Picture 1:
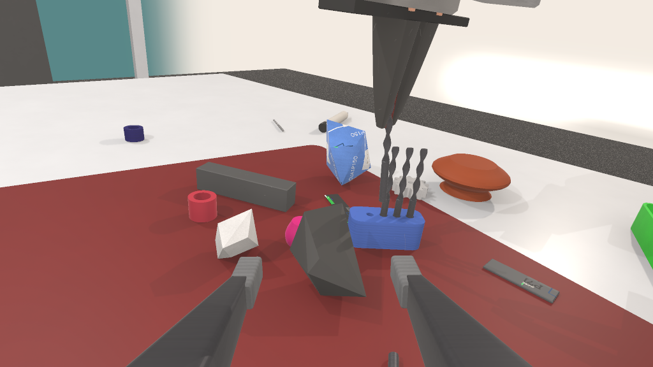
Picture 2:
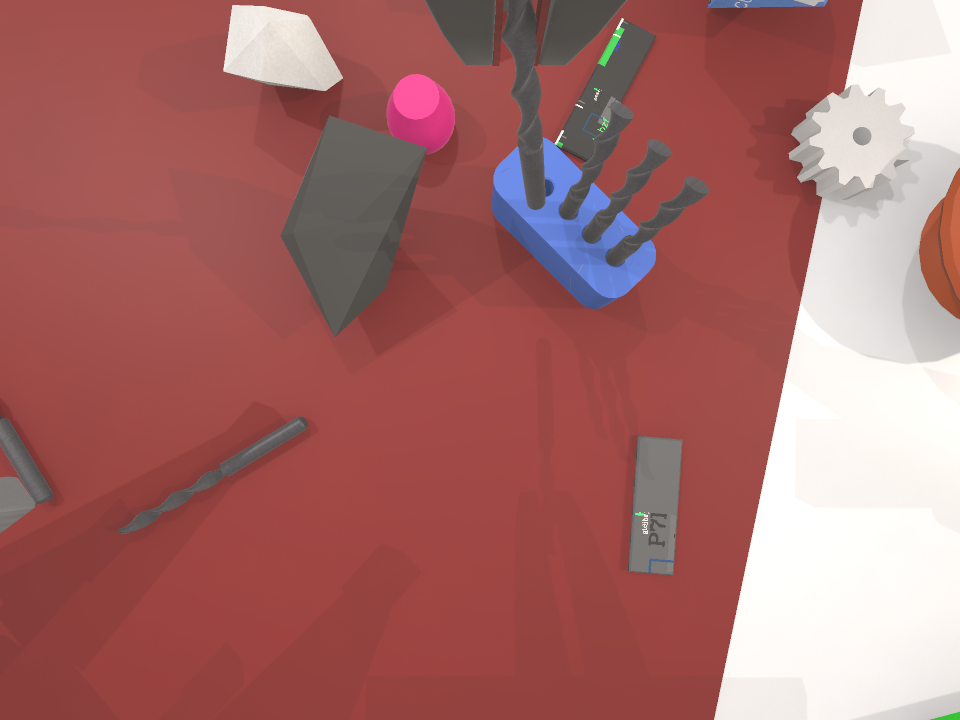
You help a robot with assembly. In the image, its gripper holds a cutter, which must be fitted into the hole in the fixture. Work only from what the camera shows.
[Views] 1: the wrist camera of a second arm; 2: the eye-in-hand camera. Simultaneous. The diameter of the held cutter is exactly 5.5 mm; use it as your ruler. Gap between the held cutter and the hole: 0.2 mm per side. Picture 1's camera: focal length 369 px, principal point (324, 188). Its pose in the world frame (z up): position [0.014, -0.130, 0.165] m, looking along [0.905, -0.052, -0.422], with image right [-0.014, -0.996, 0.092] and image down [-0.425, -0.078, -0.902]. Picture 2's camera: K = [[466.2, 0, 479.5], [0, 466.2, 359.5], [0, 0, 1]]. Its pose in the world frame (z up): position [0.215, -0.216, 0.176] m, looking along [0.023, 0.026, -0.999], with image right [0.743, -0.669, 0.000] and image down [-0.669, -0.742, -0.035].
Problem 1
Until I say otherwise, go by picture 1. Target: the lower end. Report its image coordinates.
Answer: (382, 200)

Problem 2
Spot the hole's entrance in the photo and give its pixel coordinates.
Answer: (370, 214)

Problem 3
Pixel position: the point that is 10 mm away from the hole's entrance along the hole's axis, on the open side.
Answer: (372, 203)

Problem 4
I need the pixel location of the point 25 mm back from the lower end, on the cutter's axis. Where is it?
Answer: (384, 171)

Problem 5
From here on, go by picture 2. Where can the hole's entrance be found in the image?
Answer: (545, 187)

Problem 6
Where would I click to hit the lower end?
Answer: (536, 201)

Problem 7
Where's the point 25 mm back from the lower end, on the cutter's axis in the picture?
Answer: (532, 161)

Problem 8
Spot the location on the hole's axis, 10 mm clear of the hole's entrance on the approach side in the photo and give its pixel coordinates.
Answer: (549, 174)

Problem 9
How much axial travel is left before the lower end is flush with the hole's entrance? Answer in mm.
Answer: 18.5 mm

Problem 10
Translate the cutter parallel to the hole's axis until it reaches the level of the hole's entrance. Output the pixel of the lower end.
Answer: (529, 222)

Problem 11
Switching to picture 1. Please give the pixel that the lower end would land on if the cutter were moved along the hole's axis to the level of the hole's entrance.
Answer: (378, 221)

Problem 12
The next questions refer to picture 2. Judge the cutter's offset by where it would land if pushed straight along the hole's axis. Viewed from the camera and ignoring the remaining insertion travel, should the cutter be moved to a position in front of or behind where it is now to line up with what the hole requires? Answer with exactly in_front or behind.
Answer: behind

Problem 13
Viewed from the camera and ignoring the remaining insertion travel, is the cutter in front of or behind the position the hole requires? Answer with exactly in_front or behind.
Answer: in_front

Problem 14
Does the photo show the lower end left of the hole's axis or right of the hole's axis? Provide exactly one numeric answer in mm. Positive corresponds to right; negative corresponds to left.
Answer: -1.3

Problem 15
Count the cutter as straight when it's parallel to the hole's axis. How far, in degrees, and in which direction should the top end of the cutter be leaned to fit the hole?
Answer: 9° to the right

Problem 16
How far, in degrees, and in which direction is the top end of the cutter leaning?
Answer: 9° to the left
